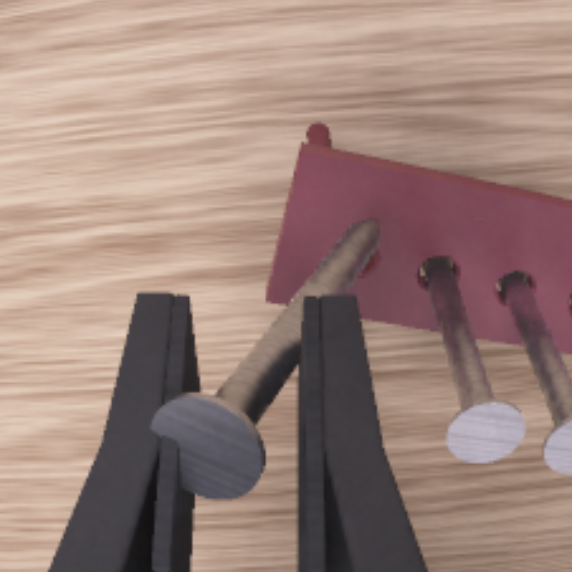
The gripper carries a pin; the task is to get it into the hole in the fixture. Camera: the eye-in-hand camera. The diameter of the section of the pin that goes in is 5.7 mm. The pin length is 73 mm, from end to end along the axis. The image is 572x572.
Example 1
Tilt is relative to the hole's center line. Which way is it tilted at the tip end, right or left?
right
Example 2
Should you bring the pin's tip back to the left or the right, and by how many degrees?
The left, 17.6°
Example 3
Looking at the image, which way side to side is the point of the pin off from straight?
Right
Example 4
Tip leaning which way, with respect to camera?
Away from the camera.
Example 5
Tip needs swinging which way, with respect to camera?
Toward the camera.
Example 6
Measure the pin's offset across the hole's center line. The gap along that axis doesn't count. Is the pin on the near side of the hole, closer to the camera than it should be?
Yes
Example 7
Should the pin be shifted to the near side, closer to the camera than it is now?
No
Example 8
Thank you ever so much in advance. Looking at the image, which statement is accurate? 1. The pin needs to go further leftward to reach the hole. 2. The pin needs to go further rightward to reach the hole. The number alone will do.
1
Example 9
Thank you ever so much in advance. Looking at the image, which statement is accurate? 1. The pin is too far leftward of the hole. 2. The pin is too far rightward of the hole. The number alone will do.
2
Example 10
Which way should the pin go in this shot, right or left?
It should go left.
